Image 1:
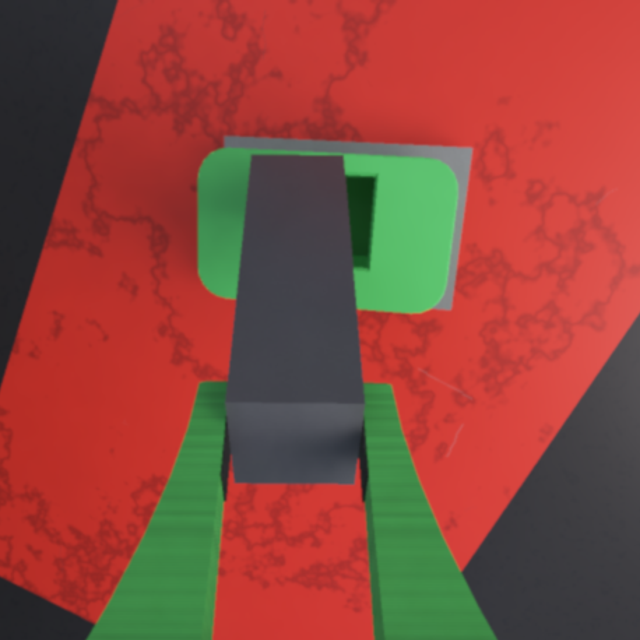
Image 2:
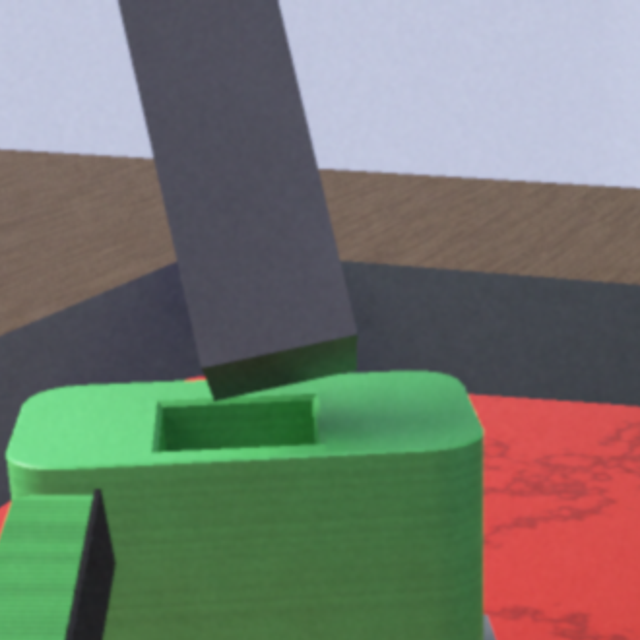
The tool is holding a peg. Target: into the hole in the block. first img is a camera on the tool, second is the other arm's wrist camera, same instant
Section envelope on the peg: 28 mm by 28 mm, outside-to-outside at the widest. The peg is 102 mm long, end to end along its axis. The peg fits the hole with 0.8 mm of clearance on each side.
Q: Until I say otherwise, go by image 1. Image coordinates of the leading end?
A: x=297, y=196
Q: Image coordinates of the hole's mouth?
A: x=327, y=220
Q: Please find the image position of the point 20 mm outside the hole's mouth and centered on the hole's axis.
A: x=319, y=223
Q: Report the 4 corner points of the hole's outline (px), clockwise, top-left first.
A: x=286, y=171, x=375, y=176, x=367, y=268, x=282, y=262
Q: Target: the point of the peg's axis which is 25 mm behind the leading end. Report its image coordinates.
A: x=296, y=242
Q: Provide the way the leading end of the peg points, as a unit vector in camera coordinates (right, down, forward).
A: [0.00, -0.76, 0.66]
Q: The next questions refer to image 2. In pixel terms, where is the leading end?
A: x=282, y=369
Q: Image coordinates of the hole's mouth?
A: x=238, y=421
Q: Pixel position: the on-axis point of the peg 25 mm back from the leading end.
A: x=252, y=239
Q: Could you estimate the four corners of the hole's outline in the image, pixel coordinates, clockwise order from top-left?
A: x=162, y=402, x=312, y=395, x=320, y=442, x=157, y=450
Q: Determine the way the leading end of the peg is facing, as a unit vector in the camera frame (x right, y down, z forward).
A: [0.23, 0.97, -0.08]
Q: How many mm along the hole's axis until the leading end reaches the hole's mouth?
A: 12.0 mm
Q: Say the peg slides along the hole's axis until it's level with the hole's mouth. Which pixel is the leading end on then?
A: x=285, y=431
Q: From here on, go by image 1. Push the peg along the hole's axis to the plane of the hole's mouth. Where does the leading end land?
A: x=302, y=196
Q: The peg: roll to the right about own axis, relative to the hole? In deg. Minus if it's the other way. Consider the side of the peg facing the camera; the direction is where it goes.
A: 0
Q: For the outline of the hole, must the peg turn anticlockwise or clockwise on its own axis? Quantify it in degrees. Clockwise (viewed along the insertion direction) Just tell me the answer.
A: 0°
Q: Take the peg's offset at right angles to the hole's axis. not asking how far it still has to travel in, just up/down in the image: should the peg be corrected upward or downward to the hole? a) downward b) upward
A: a
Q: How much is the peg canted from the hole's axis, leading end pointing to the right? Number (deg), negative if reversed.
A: -8
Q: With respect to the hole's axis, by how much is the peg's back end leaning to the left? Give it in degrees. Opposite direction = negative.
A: -8
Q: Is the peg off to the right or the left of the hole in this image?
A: The left
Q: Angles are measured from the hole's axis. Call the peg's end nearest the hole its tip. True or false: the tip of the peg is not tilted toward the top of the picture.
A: False
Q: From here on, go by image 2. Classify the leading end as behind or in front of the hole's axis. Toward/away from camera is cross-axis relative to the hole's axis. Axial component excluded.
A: in front
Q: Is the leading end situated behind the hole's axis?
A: no
